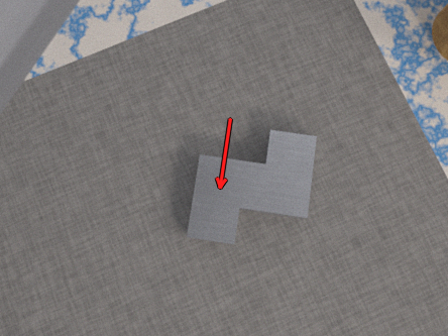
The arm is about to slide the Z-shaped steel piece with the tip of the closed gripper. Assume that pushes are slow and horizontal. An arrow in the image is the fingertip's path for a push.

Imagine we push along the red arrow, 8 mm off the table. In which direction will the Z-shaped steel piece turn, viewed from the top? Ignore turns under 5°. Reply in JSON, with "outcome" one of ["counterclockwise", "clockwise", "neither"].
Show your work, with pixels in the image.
The push goes from (230, 119) to (220, 187).
In the image, it goes mostly down.
The center of mass is at (252, 187).
The push's line passes left of the center of mass.
Pushing down, left of the center of mass, turns it counterclockwise.
Answer: {"outcome": "counterclockwise"}
